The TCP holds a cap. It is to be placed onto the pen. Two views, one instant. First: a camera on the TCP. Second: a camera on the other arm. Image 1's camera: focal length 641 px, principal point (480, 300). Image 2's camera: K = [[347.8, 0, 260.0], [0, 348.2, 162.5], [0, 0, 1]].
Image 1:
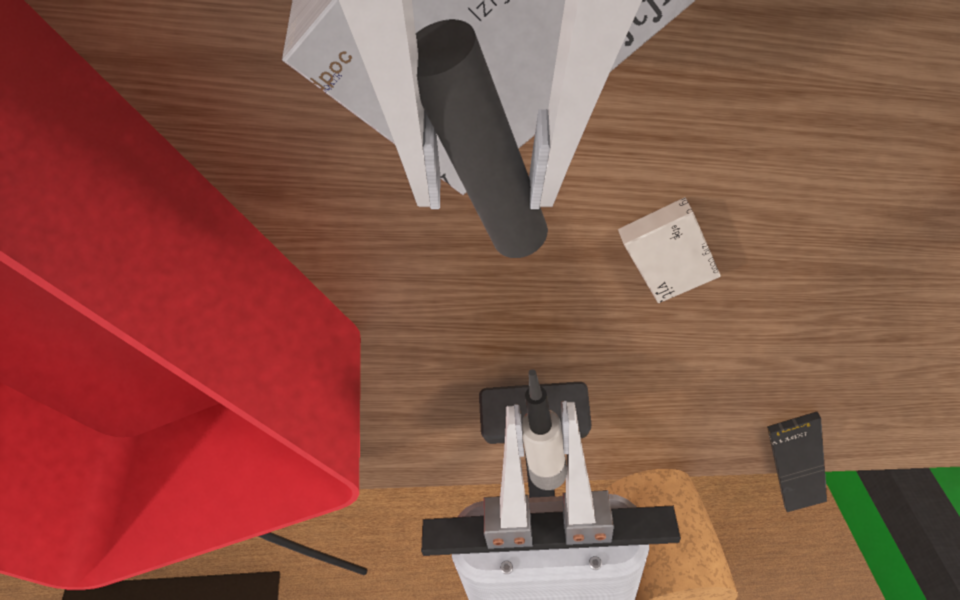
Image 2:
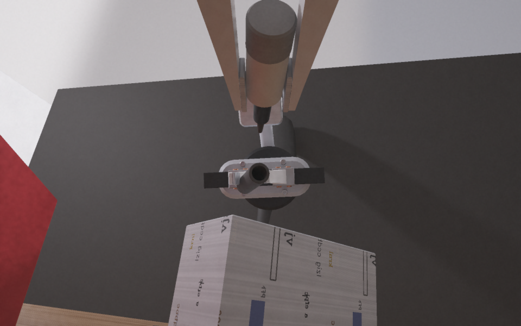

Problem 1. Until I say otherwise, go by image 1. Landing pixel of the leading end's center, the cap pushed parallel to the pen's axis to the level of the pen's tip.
(539, 371)
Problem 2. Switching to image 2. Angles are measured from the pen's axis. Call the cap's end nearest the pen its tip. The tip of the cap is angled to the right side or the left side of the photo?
It is angled to the right side.
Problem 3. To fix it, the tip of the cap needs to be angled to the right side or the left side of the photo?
It needs to be angled to the left side.
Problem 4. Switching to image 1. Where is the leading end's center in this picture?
(520, 235)
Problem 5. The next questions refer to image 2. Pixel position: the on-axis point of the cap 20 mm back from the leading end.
(252, 179)
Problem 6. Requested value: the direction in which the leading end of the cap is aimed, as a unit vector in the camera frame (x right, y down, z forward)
[0.21, -0.20, -0.96]
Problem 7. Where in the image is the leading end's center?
(259, 173)
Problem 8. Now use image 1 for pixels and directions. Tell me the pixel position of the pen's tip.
(532, 372)
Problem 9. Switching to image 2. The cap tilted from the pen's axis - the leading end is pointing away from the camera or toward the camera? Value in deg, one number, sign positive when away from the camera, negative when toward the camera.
-8
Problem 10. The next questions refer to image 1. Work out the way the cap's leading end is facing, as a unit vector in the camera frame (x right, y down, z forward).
[0.30, 0.48, 0.82]
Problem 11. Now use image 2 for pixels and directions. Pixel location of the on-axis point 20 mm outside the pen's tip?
(257, 150)
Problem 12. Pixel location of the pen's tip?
(259, 130)
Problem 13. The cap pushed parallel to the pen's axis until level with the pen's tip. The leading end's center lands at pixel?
(264, 131)
